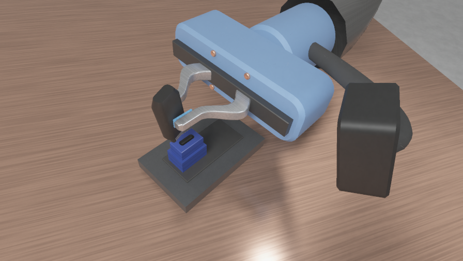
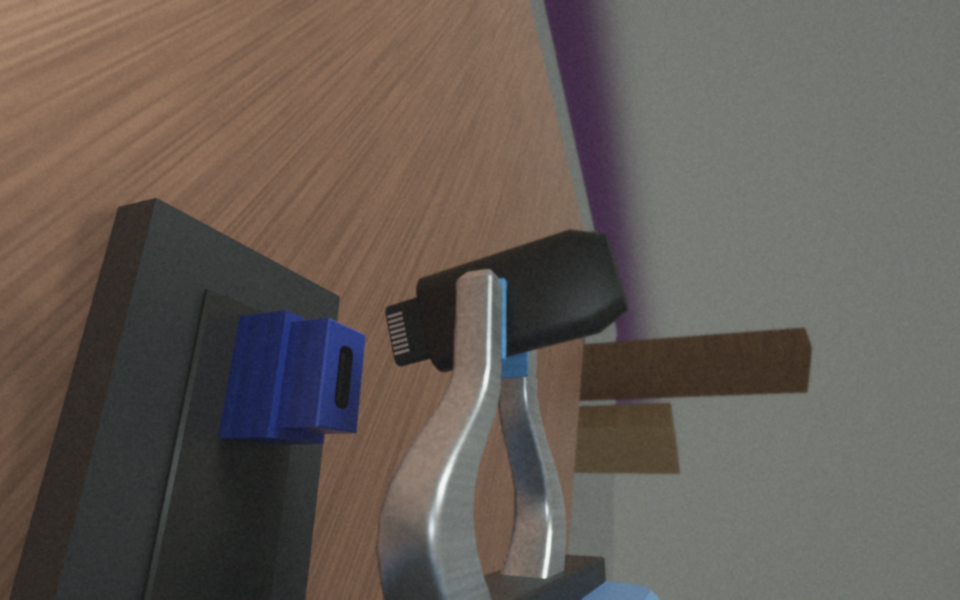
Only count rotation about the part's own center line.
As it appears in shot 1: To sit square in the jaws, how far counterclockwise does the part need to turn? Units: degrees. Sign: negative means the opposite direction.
-14

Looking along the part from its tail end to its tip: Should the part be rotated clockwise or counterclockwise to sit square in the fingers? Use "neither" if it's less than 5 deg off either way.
clockwise

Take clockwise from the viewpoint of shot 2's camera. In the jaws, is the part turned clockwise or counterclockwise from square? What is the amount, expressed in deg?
counterclockwise, 14 deg

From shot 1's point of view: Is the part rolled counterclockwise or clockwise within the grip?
counterclockwise
